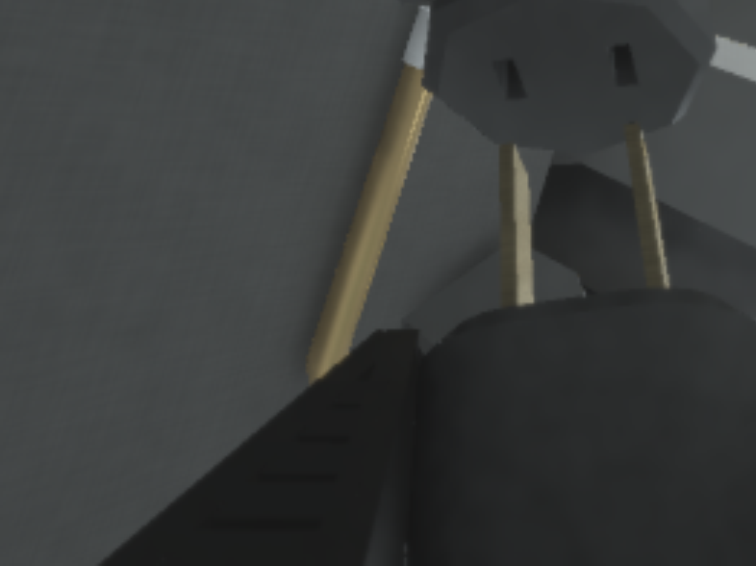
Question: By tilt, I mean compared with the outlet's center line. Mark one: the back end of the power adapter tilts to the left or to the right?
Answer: right

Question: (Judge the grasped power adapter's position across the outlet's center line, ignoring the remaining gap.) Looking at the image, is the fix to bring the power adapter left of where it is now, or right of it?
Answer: The fix is to bring it left.

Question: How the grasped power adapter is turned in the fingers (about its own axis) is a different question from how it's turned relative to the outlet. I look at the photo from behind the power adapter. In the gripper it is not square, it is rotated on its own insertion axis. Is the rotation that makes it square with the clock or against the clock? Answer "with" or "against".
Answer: with

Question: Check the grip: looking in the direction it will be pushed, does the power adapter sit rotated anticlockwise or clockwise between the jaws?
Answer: It sits rotated anticlockwise between the jaws.

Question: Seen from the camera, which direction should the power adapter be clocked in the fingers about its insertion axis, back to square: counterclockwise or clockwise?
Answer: clockwise
